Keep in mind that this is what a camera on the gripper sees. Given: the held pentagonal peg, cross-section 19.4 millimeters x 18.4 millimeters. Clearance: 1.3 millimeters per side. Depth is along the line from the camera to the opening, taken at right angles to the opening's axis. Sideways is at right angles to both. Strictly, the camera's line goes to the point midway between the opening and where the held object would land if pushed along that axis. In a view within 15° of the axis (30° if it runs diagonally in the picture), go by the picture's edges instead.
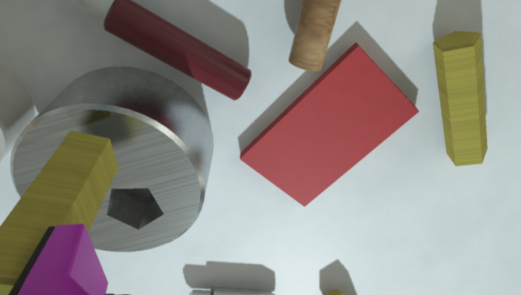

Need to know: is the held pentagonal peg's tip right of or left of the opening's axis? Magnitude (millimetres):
22.0 mm left
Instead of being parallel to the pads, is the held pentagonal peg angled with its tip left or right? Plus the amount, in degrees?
0 degrees
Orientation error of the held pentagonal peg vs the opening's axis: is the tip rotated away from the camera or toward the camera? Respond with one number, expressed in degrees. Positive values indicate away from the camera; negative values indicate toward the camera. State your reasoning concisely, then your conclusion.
If it were straight, the held pentagonal peg would be seen about 37° from end-on
It's seen about 39° from end-on
Its back end leans 39 - 37 = 2° away from the camera, so its tip points toward the camera
Answer: -2
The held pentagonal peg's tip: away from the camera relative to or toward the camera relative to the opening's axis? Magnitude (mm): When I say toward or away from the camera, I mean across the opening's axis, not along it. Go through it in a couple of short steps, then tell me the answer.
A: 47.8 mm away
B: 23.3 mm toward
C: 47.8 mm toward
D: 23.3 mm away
Tip at (90, 152), opening at (134, 207)
Gap along the axis ≈ 8.9 mm
Pushed straight in, it lands at (98, 139)
Its miss has a component of 49.1 px toward the camera
Scale that way ≈ 2.11 px/mm
Offset = 49.1 / 2.11 = 23.3 mm
Answer: B
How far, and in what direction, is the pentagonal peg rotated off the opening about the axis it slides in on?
15 degrees clockwise
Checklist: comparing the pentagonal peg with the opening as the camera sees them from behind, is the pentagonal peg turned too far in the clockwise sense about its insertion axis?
Yes
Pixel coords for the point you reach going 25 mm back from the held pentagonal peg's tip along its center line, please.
(61, 199)
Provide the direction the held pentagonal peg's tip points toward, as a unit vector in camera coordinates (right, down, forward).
[-0.11, -0.57, 0.81]
